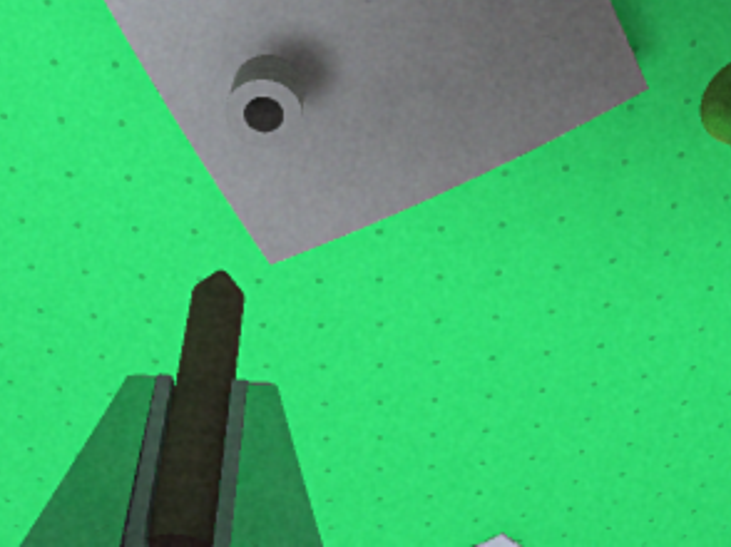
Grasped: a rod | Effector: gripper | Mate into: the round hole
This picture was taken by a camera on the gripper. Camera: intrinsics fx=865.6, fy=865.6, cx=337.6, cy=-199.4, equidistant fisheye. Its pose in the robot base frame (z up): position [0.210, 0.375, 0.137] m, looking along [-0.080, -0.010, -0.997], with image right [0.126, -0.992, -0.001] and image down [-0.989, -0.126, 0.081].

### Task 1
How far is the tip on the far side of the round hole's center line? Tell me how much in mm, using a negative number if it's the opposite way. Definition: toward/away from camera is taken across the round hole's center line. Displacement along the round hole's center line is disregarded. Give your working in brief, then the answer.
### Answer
Tip at [221, 274], round hole at [263, 114]
Gap along the axis ≈ 37.2 mm
Pushed straight in, it lands at [252, 130]
Its miss has a component of 17.9 px to the far side
Scale that way ≈ 5.91 px/mm
Offset = 17.9 / 5.91 = 3.0 mm
=> 3.0
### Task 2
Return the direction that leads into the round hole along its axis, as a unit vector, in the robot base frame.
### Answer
[0.00, 0.00, -1.00]
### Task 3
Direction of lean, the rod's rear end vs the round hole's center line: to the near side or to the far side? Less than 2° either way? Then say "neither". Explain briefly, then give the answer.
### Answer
If it were straight, the rod would be seen about 37° from end-on
It's seen about 47° from end-on
Its rear end leans 47 - 37 = 10° to the far side, so its tip points to the near side
=> far side
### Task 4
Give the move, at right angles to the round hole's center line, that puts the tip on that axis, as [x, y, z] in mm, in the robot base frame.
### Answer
[2.9, -1.4, 0.0]
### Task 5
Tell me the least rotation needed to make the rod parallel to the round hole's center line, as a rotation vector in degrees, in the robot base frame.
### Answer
[-1, 11, 0]
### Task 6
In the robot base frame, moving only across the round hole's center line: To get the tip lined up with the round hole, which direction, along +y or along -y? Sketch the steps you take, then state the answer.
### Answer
Move right ≈ 1.2 mm, along [-0.08, -1.00, 0.00]
Move to the far side ≈ -3.0 mm, along [-1.00, 0.08, 0.00]
y: 1.2 × -1.0 + -3.0 × 0.08 = -1.4 mm
=> -y
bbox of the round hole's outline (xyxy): [243, 96, 283, 132]
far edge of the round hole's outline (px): [260, 131]
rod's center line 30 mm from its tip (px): [187, 505]
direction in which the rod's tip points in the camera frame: [0.00, -0.27, 0.96]
